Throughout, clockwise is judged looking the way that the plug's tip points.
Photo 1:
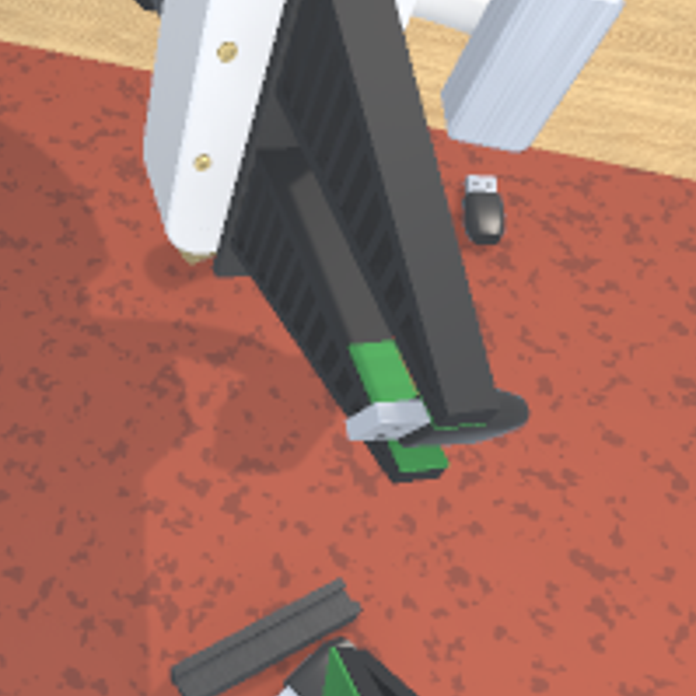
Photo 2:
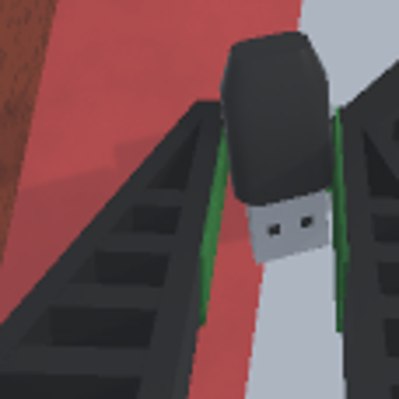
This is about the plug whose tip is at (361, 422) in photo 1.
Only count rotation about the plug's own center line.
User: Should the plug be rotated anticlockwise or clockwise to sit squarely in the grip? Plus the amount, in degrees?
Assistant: 15° clockwise

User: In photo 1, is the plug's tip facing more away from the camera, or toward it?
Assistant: toward
